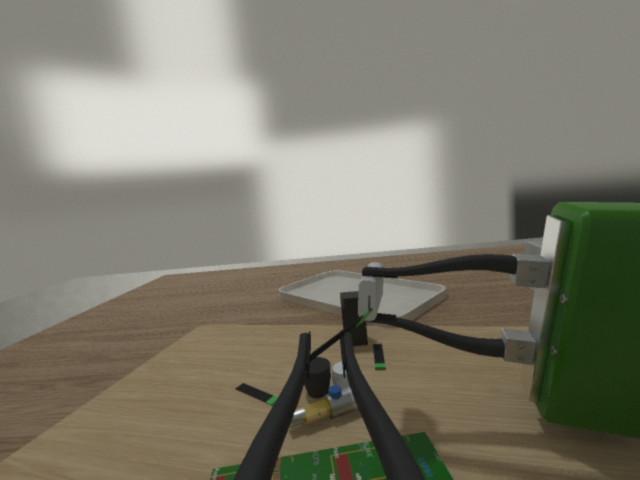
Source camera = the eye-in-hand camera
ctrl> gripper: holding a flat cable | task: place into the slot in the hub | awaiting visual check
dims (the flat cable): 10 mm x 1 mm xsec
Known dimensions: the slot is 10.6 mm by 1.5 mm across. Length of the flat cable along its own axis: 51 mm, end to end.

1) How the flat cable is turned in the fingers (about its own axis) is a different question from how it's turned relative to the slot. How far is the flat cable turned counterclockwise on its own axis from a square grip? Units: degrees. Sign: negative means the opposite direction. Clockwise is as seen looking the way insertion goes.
-32

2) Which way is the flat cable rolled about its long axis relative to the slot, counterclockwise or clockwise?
Clockwise

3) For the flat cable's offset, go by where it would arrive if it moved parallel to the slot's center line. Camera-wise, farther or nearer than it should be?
Nearer

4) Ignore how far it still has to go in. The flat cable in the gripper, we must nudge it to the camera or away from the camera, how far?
Away from the camera, 15.7 mm.

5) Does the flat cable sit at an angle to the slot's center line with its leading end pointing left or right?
Right

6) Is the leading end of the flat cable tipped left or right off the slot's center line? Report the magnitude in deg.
Right, 20°

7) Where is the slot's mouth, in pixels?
(369, 302)

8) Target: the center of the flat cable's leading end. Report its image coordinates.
(368, 314)

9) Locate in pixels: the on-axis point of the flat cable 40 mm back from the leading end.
(324, 347)

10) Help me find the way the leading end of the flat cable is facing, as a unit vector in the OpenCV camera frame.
[0.62, -0.20, 0.76]

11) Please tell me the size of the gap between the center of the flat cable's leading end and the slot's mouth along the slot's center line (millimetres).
43.8 mm

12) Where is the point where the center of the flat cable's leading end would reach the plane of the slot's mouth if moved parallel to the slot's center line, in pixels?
(378, 284)
